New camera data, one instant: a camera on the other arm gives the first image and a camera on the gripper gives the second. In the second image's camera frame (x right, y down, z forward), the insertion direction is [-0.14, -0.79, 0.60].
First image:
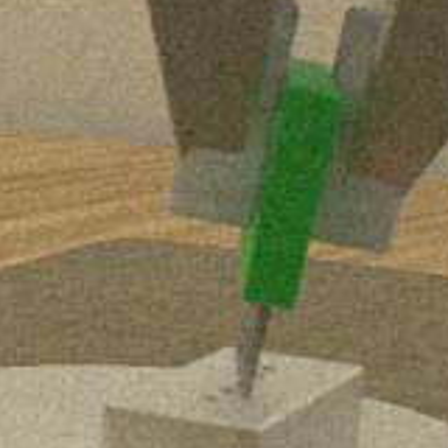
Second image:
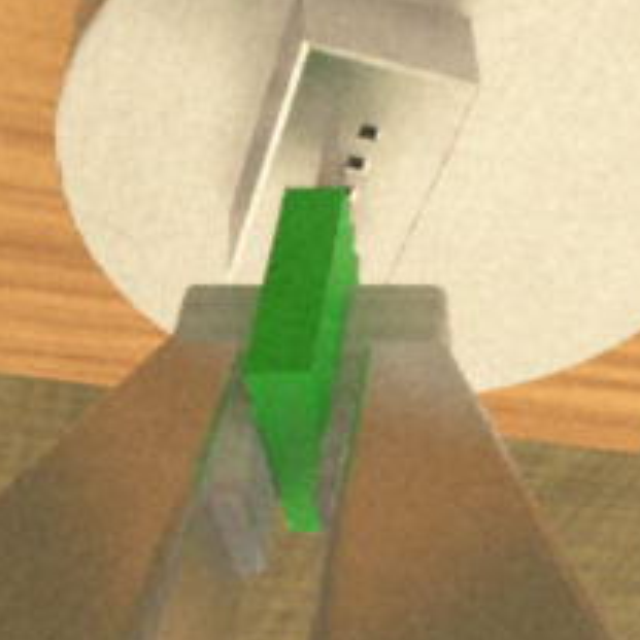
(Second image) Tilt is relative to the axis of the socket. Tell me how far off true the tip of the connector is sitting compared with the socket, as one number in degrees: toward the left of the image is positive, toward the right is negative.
-8°
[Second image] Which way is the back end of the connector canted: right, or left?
It's canted left.
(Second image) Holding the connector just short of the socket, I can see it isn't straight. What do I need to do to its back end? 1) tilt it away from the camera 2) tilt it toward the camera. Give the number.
1
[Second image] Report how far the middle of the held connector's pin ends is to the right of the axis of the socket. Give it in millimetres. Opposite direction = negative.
0.0
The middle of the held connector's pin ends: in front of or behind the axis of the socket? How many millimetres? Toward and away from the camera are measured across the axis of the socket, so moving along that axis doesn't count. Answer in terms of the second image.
In front, 0.1 mm
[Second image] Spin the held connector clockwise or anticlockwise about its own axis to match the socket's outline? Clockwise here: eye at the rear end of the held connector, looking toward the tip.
Clockwise
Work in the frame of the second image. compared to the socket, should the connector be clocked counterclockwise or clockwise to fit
clockwise
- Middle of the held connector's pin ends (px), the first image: (241, 374)
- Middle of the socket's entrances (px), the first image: (240, 382)
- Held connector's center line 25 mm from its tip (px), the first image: (302, 108)
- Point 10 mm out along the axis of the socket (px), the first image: (248, 276)
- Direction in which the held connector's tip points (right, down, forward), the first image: [-0.16, 0.93, 0.34]
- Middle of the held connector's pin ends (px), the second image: (344, 199)
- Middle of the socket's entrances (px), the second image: (345, 193)
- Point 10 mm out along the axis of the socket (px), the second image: (349, 279)
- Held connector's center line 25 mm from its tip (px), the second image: (304, 426)
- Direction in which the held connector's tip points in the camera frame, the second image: [0.00, -0.75, 0.66]
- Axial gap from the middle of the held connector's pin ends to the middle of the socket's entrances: 0.8 mm
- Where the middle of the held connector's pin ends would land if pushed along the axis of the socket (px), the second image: (344, 192)
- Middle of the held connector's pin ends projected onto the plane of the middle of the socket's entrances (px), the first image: (241, 382)
